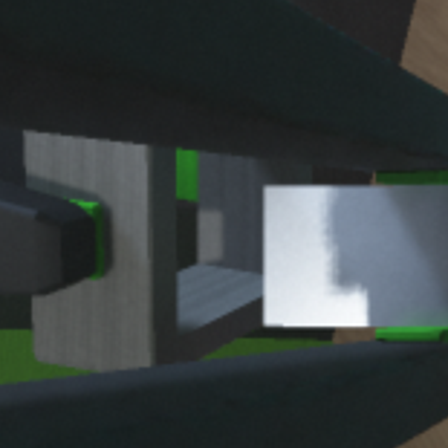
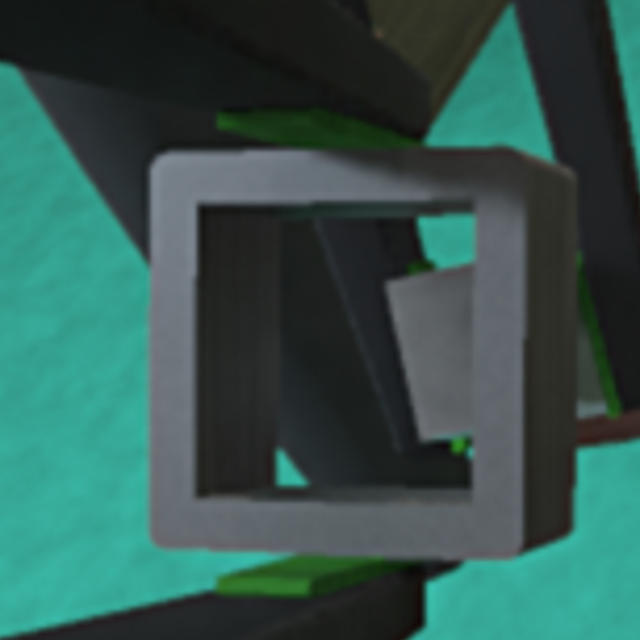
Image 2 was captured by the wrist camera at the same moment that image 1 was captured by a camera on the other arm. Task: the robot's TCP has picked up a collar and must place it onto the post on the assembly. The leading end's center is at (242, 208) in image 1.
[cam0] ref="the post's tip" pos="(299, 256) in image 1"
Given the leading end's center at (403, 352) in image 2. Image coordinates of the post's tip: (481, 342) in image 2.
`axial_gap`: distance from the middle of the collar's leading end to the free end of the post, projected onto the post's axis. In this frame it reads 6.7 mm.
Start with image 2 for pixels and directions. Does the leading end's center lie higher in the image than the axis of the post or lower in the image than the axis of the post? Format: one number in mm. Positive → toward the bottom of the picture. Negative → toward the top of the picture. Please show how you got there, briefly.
Leading end at (403, 352), post at (481, 342)
Gap along the axis ≈ 6.7 mm
Pushed straight on, it lands at (424, 355)
Its miss has a component of 12.8 px toward the bottom of the picture
Scale that way ≈ 10.84 px/mm
Offset = 12.8 / 10.84 = 1.2 mm
Answer: 1.2
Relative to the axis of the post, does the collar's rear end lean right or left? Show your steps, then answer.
Leading end at (403, 352)
10 mm back along its center line: (350, 352)
If it were straight, that would be at (368, 347)
The difference has a component of 18.4 px left
At about 12.17 px/mm, that's 18.4 / 12.17 = 1.5 mm
Its rear end leans asin(1.5 / 10) = 9° that way, so its leading end points right
Answer: Left
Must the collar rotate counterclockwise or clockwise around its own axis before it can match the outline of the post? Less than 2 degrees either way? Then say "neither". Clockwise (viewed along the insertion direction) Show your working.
Across its leading end, its midline runs from (402, 535) to (404, 170)
Matched to the post, that would run from (443, 531) to (363, 176)
So it's rolled about 14° clockwise
Answer: Counterclockwise
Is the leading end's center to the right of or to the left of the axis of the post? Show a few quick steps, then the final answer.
Leading end at (403, 352), post at (481, 342)
Gap along the axis ≈ 6.7 mm
Pushed straight on, it lands at (424, 355)
Its miss has a component of 57.2 px left
Scale that way ≈ 10.72 px/mm
Offset = 57.2 / 10.72 = 5.3 mm
Answer: Left
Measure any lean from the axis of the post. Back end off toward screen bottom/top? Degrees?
Toward screen bottom, 2°
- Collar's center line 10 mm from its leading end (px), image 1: (161, 195)
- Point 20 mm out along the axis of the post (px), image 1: (134, 256)
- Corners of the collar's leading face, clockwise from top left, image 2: (239, 173), (579, 166), (576, 540), (236, 529)
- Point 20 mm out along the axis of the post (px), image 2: (422, 330)
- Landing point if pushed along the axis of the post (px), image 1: (298, 208)
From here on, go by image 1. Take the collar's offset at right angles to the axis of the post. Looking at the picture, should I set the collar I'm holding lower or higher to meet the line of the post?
lower
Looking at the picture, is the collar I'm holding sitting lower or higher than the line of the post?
higher
